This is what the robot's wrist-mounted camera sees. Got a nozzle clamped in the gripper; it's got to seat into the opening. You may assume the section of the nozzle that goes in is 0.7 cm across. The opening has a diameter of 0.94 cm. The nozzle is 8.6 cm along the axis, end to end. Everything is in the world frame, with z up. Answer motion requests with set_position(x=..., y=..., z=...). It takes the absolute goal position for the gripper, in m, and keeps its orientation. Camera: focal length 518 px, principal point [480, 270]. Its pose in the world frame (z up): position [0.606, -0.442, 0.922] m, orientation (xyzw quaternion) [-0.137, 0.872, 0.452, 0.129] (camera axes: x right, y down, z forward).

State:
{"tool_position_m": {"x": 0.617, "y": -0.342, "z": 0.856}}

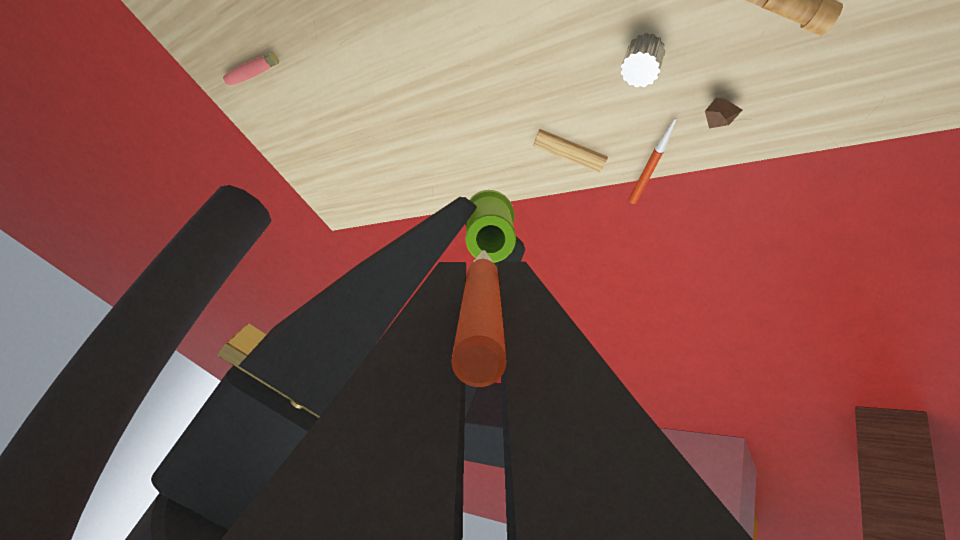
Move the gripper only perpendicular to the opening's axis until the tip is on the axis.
set_position(x=0.615, y=-0.342, z=0.855)

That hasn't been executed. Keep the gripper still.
set_position(x=0.617, y=-0.342, z=0.856)
